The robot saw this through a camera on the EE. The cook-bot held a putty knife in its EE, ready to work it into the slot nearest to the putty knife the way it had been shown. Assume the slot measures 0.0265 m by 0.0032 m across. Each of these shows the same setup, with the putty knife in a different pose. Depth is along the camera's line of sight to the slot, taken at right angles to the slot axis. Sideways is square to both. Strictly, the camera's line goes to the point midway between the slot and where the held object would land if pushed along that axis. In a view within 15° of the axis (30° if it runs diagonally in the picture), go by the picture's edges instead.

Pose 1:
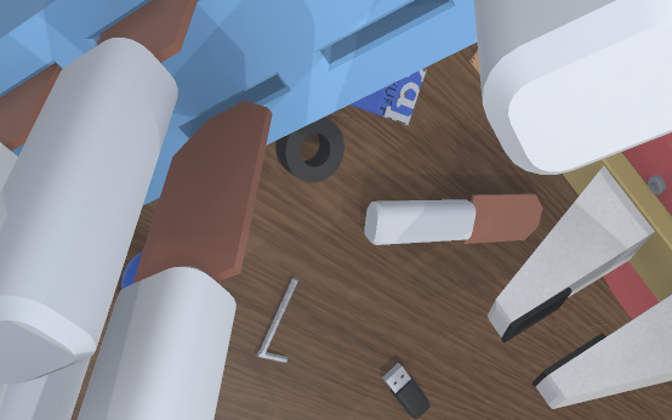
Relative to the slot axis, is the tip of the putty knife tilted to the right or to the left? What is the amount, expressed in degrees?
0°
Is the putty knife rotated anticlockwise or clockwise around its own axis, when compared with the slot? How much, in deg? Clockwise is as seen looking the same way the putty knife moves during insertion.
0°
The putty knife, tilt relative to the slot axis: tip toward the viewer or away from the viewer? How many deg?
0°
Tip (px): [227, 111]
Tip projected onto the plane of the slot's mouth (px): [227, 111]

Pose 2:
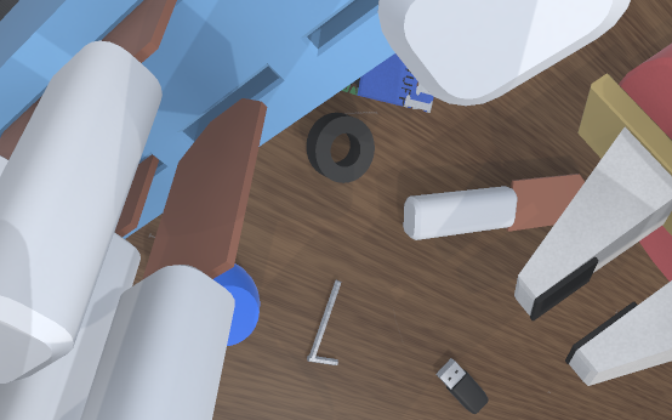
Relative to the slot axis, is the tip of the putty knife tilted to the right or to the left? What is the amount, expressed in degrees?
0°
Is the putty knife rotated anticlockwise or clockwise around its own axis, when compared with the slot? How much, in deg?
0°
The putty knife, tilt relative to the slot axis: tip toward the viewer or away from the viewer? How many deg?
0°
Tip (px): [227, 111]
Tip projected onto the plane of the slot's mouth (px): [228, 107]

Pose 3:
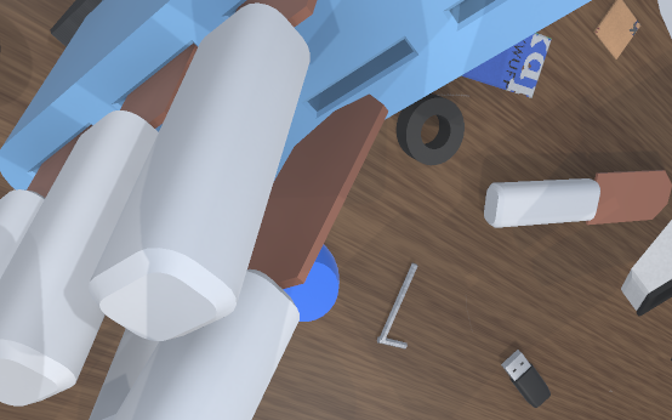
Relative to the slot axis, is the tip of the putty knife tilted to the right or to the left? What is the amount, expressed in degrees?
Right, 11°
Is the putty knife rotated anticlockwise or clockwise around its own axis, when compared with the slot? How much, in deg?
0°
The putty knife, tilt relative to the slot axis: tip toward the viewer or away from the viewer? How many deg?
Toward, 5°
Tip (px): [352, 104]
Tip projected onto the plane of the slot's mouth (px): [358, 79]

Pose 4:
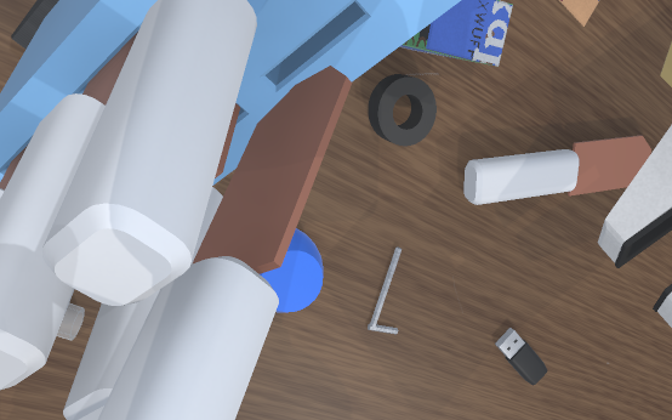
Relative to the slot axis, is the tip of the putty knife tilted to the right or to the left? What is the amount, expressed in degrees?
Right, 9°
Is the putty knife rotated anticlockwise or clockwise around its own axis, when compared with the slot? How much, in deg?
Clockwise, 3°
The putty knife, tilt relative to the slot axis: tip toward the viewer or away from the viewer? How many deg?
Toward, 8°
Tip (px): [313, 76]
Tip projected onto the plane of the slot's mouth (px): [320, 42]

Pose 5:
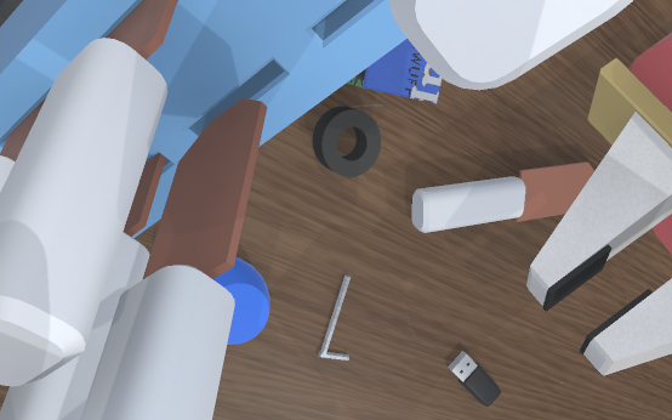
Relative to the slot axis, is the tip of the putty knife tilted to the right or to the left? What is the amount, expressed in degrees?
Right, 1°
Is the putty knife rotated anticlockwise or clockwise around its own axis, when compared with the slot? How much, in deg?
Clockwise, 1°
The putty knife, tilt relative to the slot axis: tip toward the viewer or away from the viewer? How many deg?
0°
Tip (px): [227, 111]
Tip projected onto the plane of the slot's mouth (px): [228, 108]
